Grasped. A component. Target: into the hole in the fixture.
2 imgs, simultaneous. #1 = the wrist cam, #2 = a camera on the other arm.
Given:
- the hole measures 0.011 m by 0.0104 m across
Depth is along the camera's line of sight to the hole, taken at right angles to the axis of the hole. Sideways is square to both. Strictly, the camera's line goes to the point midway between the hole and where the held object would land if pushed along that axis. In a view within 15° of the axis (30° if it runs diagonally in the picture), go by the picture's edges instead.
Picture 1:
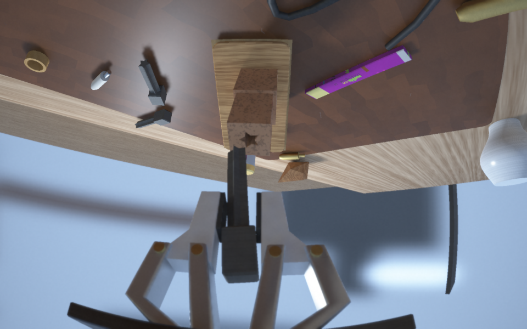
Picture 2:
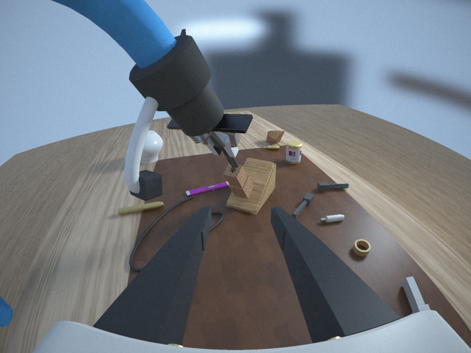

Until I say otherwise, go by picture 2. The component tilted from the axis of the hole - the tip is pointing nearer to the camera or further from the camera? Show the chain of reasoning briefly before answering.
If it were straight, the component would be seen about 38° from end-on
It's seen about 48° from end-on
Its tail end leans 48 - 38 = 10° further from the camera, so its tip points nearer to the camera
Answer: Nearer

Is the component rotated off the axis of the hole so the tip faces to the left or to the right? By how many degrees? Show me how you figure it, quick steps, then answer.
Tip at (235, 166)
20 mm back along its center line: (230, 157)
If it were straight, that would be at (231, 158)
The difference has a component of 0.6 px to the left
At about 0.7 px/mm, that's 0.6 / 0.7 = 0.9 mm
Its tail end leans asin(0.9 / 20) = 3° that way, so its tip points to the right
Answer: 3° right

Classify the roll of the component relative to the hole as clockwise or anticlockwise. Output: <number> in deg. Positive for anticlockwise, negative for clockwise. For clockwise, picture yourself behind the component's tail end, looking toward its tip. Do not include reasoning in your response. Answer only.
0

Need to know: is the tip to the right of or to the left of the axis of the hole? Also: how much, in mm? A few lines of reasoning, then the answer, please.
Tip at (235, 166), hole at (232, 169)
Gap along the axis ≈ 6.4 mm
Pushed straight in, it lands at (236, 168)
Its miss has a component of 4.2 px to the right
Scale that way ≈ 0.66 px/mm
Offset = 4.2 / 0.66 = 6.4 mm
Answer: 6.4 mm right

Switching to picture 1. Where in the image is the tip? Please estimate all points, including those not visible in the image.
(237, 151)

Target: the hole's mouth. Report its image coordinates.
(249, 140)

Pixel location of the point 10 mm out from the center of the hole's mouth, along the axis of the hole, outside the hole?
(247, 152)

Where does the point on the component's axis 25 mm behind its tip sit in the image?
(238, 189)

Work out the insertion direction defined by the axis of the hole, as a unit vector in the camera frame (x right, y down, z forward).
[0.07, -0.70, 0.71]

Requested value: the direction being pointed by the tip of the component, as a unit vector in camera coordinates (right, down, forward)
[-0.08, -0.76, 0.65]

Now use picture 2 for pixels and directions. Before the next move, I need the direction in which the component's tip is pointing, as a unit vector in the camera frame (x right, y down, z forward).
[0.38, 0.61, 0.70]

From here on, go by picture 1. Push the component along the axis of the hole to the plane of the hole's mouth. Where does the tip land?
(239, 144)
